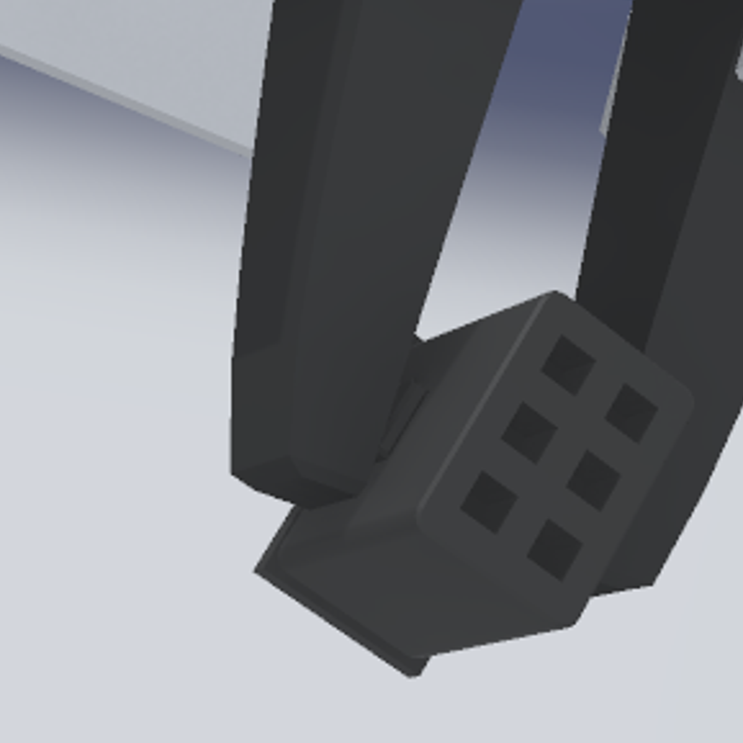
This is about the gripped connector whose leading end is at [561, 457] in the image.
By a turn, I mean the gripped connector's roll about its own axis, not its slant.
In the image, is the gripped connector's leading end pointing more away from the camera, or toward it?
Toward

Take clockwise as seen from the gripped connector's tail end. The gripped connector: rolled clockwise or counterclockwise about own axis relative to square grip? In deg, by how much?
16.0° counterclockwise
